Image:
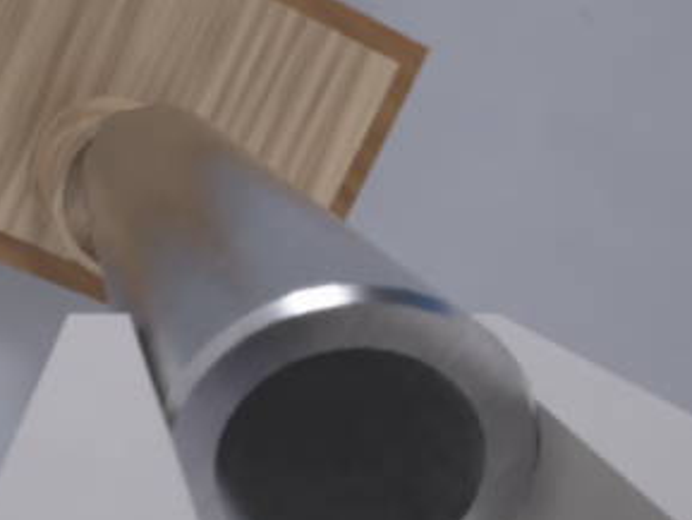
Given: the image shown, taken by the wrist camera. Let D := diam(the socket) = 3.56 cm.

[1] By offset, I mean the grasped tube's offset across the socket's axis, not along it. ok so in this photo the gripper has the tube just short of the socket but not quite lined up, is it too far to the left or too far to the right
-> too far to the left

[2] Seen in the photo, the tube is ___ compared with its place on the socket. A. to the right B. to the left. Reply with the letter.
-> B

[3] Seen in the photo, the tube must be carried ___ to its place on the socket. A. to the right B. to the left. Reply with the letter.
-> A

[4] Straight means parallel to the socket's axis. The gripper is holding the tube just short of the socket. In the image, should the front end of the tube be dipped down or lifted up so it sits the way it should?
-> down

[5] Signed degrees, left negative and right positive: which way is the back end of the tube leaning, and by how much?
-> -10°

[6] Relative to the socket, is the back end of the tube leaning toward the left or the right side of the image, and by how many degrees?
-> Toward the left side, 10 degrees

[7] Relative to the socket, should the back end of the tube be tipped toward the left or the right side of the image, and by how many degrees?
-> Toward the right side, 10 degrees

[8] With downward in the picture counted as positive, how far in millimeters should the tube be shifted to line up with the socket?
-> +6.8 mm
